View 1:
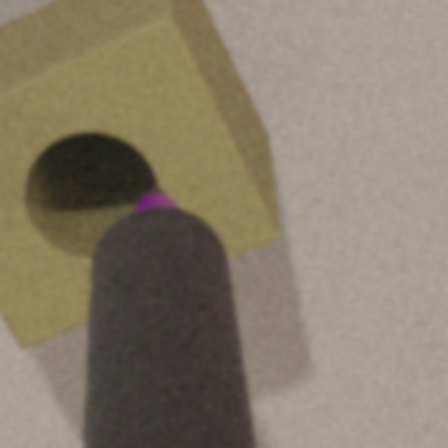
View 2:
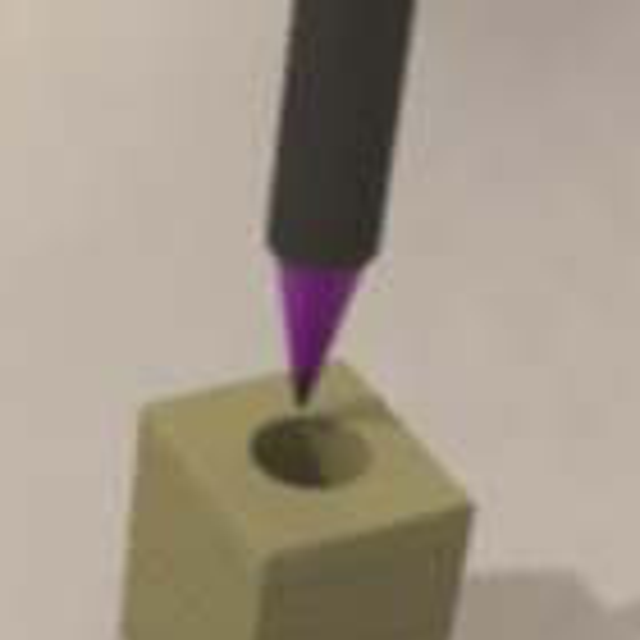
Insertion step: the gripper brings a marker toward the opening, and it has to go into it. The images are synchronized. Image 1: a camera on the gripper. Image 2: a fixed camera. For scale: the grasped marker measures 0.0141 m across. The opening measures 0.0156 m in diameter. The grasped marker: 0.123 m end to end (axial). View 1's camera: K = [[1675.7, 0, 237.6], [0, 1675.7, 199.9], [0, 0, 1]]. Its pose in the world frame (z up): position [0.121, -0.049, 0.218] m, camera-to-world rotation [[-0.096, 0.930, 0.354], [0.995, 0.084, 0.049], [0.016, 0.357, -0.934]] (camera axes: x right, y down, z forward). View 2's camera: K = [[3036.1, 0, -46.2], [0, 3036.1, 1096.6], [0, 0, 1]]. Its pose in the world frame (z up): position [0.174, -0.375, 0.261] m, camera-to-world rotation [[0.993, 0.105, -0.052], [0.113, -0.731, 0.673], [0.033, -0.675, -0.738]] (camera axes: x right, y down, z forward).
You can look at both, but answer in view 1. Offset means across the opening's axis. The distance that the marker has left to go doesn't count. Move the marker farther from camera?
Yes
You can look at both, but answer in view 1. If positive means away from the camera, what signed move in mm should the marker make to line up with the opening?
+2.1 mm
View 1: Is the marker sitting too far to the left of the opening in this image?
No
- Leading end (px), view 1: [156, 192]
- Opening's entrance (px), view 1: [92, 195]
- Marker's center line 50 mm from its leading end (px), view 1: [166, 396]
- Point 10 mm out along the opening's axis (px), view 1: [86, 228]
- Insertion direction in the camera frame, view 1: [-0.02, -0.36, 0.93]
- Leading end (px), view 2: [300, 406]
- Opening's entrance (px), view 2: [311, 452]
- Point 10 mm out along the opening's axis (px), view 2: [320, 384]
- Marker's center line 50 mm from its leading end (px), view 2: [351, 26]
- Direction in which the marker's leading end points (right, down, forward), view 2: [-0.03, 0.71, 0.70]
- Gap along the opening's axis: 1.6 mm
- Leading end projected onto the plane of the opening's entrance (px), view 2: [299, 417]
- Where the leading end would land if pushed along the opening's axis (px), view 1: [156, 187]
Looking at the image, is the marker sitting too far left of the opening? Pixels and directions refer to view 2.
Yes
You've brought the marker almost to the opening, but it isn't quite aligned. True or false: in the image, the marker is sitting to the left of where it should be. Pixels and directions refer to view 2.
True
